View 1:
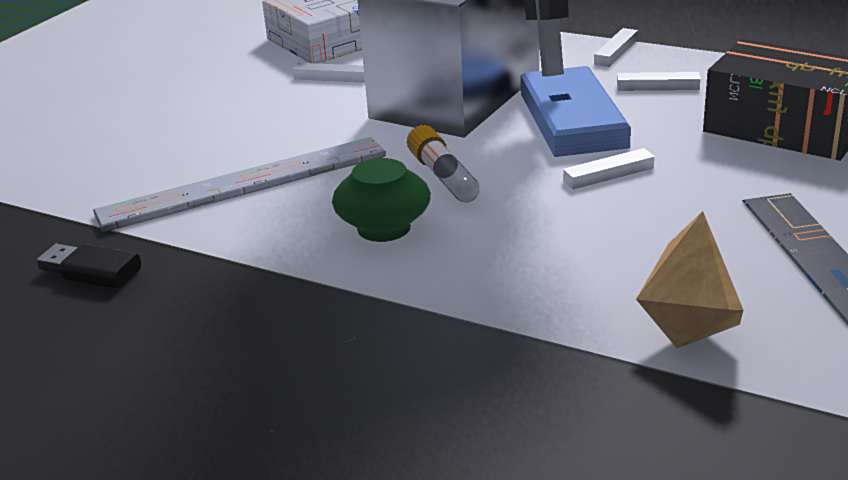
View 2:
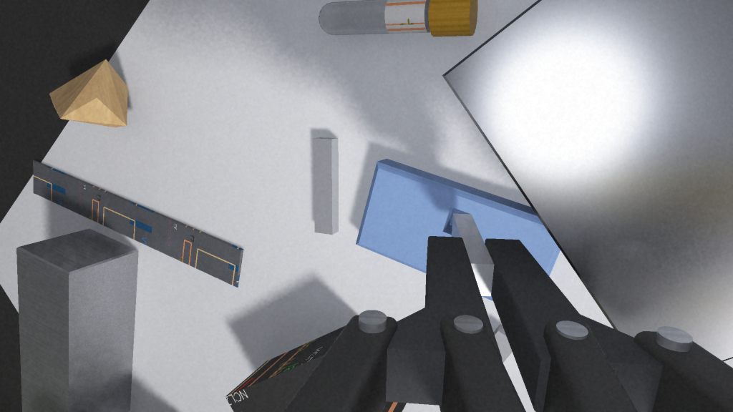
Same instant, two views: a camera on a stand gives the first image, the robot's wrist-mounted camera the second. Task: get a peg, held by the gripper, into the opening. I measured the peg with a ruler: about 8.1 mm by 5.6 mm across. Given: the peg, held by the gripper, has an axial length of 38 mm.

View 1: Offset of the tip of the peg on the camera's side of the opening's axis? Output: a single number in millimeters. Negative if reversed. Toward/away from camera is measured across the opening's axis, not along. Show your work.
View 1: tip at (552, 75), opening at (560, 97)
View 2: tip at (461, 226), opening at (456, 222)
Let g be the gap along the axis, d the offset away from view 1's camera, and s the offset to the right in view 1
s ≈ -3.2 mm
In view 1 it looks 9.8 mm out along the axis: 0.91 g + 0.41 d = 9.8
In view 2 it looks 1.9 mm across the axis (right is positive): 0.99 d + 0.15 s = 1.9
Solving: g = 9.7 mm, d = 2.4 mm
=> -2.4
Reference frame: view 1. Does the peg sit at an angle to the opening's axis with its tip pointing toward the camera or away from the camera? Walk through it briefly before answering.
If it were straight, the peg would be seen about 67° from end-on
It's seen about 85° from end-on
Its back end leans 85 - 67 = 18° away from the camera, so its tip points toward the camera
=> toward
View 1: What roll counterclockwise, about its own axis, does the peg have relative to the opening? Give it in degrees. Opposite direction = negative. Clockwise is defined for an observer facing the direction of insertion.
13
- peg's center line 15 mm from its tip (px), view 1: (550, 41)
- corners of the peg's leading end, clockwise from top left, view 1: (541, 76), (558, 73), (564, 74), (547, 76)
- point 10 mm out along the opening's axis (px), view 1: (560, 76)
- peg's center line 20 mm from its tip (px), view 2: (469, 250)
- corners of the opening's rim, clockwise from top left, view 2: (450, 206), (469, 213), (461, 238), (442, 231)
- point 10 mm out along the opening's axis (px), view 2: (449, 230)
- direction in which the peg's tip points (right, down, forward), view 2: [0.09, -0.29, 0.95]
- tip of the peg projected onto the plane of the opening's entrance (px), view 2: (467, 219)
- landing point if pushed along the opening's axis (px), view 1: (552, 95)
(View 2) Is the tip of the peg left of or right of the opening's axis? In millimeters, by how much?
3.7 mm right
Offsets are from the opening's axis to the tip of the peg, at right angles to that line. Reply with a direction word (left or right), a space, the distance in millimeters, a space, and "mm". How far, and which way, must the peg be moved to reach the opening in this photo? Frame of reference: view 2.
left 3.7 mm
